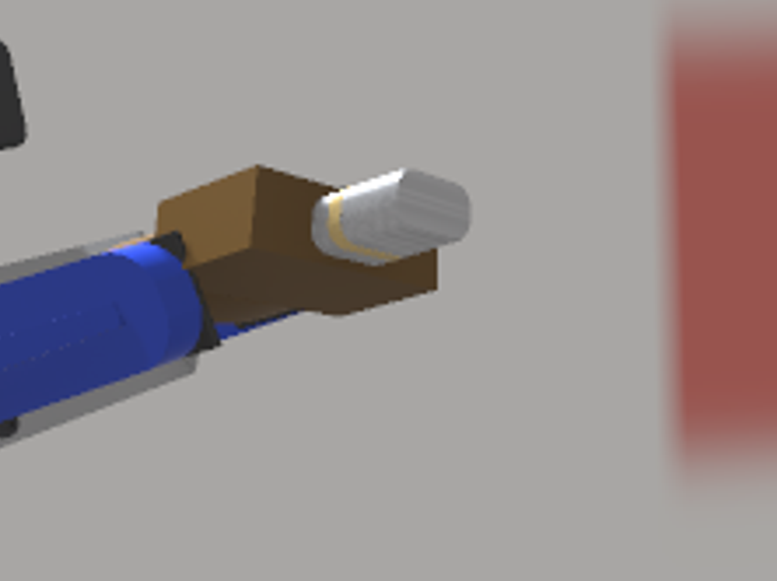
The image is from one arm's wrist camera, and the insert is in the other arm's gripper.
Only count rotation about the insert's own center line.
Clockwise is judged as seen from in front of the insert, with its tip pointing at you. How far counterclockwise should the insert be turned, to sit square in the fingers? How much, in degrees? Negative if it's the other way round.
+27.4
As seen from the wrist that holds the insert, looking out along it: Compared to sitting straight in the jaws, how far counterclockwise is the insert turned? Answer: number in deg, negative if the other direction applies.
+27.4
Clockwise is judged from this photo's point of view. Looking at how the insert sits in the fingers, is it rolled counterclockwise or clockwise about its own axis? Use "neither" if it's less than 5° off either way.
Clockwise
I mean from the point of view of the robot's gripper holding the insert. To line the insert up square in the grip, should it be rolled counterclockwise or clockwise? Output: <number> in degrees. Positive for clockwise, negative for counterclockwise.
+27.4
